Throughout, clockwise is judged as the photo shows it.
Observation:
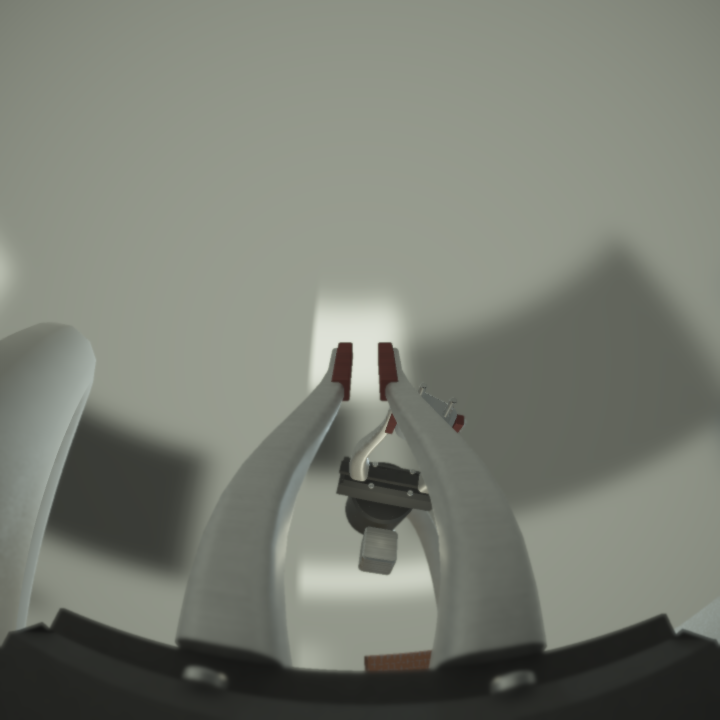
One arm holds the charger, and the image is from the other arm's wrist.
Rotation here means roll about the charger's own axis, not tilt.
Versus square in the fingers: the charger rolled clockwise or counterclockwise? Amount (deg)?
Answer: Clockwise, 19°

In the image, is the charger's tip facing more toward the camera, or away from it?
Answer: Toward

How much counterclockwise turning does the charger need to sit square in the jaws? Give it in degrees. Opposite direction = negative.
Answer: 19
